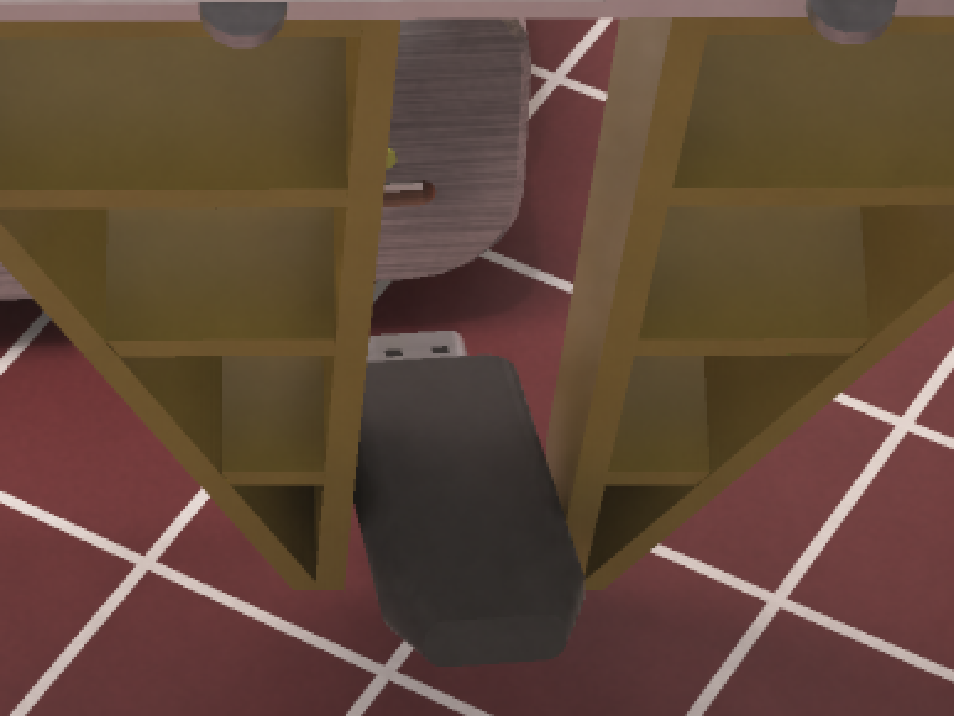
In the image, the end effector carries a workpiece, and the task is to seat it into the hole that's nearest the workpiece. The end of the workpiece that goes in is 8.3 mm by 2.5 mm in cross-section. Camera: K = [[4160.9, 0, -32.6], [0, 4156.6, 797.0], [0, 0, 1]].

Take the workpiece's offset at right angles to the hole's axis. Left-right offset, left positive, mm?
-0.9 mm
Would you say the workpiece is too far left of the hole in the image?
No
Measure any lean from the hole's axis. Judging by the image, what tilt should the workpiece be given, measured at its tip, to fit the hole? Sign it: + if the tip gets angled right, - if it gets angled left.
5°
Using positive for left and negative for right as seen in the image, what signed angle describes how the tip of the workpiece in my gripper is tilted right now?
5°
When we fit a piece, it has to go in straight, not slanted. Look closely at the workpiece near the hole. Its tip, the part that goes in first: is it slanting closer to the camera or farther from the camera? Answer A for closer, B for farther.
B
